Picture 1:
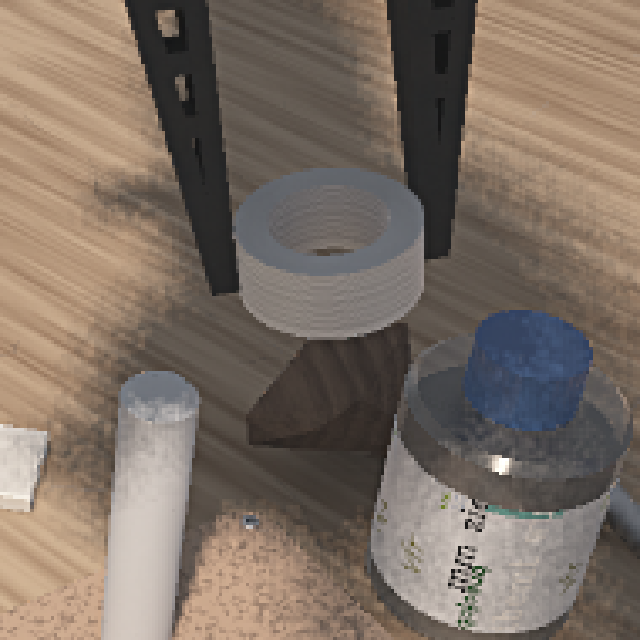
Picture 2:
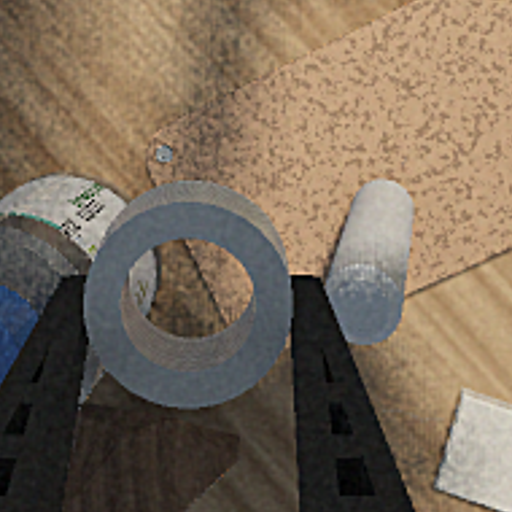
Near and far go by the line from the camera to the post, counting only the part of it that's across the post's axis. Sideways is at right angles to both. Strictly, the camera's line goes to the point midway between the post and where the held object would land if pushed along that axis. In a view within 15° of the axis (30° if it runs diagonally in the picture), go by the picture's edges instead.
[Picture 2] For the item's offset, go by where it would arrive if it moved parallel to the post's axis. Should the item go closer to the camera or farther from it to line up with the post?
Farther
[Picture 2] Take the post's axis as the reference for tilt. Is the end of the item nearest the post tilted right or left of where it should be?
left
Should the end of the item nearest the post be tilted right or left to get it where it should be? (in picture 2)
right
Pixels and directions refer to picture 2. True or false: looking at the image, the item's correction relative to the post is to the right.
True
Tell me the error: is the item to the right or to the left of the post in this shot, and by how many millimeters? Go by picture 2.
To the left, 25.0 millimeters
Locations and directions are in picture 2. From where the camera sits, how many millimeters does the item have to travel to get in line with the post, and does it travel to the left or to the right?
25.0 mm, to the right
